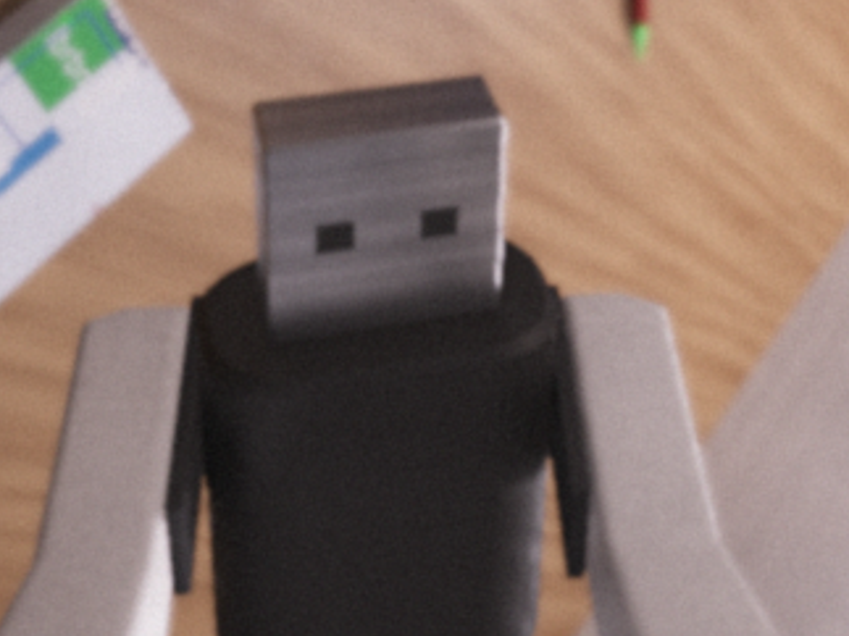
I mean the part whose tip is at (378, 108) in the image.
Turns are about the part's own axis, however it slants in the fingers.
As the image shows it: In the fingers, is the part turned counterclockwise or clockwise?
Counterclockwise

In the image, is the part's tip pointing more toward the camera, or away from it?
Toward

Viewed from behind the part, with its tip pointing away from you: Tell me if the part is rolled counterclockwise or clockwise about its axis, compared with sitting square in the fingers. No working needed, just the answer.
Clockwise

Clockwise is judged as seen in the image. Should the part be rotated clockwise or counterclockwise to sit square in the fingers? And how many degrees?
11° clockwise
